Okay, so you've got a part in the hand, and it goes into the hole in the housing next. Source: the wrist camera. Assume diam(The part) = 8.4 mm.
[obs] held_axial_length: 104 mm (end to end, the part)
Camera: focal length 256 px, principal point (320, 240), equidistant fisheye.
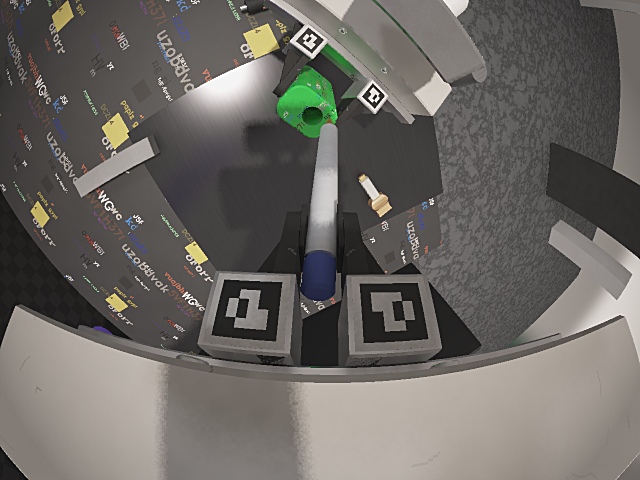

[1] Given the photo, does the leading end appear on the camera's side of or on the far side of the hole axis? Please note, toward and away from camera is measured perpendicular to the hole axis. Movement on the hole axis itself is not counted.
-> camera's side
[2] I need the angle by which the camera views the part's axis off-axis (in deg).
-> 22°
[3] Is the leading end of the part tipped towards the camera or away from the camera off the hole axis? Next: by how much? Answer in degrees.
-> 0°
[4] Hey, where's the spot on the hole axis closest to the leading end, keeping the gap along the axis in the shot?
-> (312, 122)
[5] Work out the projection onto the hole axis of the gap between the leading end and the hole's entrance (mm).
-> 8.9 mm
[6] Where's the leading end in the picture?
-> (329, 117)
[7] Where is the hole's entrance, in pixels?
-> (312, 116)
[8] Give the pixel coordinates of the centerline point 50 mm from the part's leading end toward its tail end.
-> (326, 166)
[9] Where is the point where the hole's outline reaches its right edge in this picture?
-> (323, 115)
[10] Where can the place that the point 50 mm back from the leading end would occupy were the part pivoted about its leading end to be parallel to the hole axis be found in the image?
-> (335, 167)
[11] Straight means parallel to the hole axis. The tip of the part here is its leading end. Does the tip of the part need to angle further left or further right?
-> Further left
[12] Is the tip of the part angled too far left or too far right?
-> Too far right
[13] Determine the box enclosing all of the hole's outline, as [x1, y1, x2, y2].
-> [301, 106, 323, 125]
